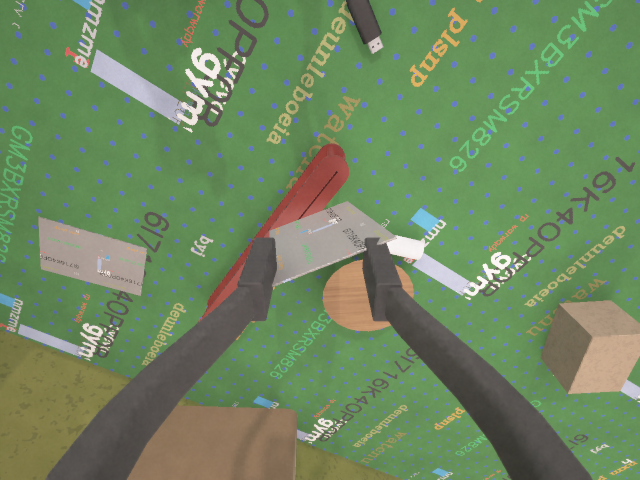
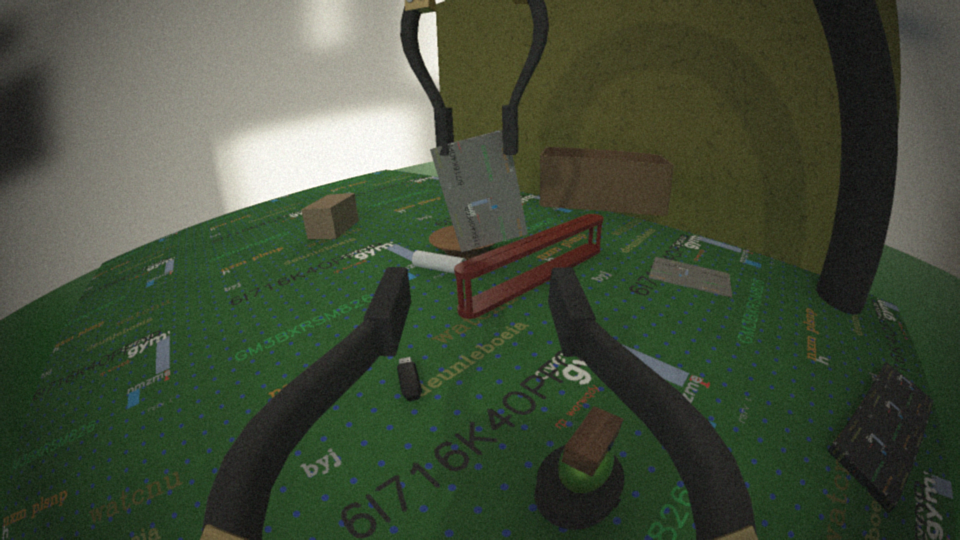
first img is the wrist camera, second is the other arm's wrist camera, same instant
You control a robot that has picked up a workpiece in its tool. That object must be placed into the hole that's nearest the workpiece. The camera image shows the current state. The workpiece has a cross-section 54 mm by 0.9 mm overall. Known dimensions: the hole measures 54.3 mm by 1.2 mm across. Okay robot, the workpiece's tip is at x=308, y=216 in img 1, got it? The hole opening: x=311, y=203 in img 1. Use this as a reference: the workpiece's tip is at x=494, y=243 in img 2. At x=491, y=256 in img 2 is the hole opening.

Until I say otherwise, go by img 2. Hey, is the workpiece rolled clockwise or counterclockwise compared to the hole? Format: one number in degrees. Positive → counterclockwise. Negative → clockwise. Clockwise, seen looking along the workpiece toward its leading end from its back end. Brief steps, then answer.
Across its leading end, its midline runs from x=463, y=251 to x=525, y=234
Matched to the hole, that would run from x=470, y=260 to x=516, y=227
So it's rolled about 34° clockwise
=> -34
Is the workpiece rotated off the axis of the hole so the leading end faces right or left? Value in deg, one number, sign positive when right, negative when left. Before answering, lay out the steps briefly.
Leading end at x=494, y=243
50 mm back along its center line: x=480, y=185
If it were straight, that would be at x=492, y=180
The difference has a component of 12.6 px left
At about 1.38 px/mm, that's 12.6 / 1.38 = 9.1 mm
Its back end leans asin(9.1 / 50) = 10° that way, so its leading end points right
=> 10
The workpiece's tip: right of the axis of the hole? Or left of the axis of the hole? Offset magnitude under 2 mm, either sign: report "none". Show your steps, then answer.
Leading end at x=494, y=243, hole at x=491, y=256
Gap along the axis ≈ 9.3 mm
Pushed straight in, it lands at x=494, y=253
Its miss has a component of 3.4 px right
Scale that way ≈ 1.27 px/mm
Offset = 3.4 / 1.27 = 2.7 mm
=> right
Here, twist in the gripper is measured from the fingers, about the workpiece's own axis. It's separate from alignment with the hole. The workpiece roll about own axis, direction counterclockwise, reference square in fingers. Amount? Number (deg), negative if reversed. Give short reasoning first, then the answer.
Across its leading end, its midline runs from x=463, y=251 to x=525, y=234
Square in the fingers, that would run from x=463, y=245 to x=526, y=240
So it's rolled about 20° counterclockwise
=> 20
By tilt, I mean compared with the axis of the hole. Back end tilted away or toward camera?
toward
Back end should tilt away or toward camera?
away
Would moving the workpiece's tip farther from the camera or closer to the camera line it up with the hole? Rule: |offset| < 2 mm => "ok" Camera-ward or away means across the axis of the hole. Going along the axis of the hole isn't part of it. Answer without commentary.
closer
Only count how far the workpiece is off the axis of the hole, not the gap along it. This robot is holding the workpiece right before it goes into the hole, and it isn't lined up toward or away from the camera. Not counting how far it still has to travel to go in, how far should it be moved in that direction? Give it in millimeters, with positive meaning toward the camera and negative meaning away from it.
+4.9 mm
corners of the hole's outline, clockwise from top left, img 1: x=335, y=172, x=336, y=173, x=290, y=231, x=288, y=230
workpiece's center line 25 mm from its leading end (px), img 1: x=313, y=225
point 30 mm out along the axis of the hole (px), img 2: x=490, y=220
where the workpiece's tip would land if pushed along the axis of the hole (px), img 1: x=309, y=210
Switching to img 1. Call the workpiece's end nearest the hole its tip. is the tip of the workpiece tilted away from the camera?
yes
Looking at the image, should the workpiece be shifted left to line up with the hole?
No
